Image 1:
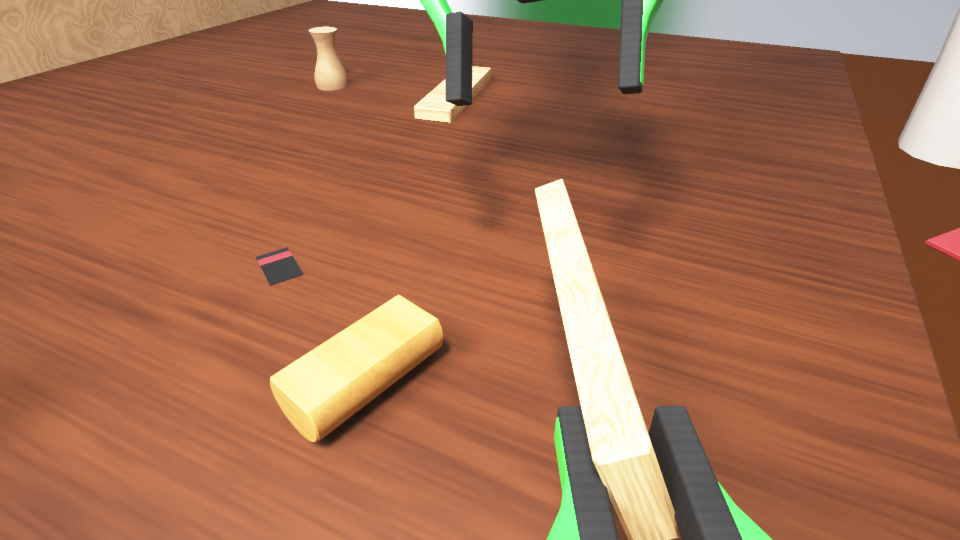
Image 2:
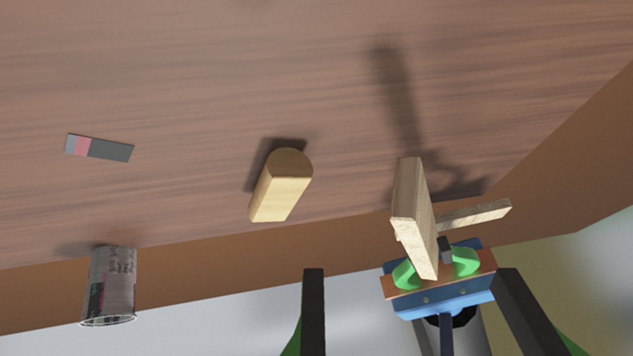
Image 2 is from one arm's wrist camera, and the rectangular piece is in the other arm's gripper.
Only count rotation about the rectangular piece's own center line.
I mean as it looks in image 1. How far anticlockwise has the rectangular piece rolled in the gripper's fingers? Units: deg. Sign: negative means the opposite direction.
22

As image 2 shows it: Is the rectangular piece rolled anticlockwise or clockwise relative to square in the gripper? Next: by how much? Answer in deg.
22 degrees clockwise
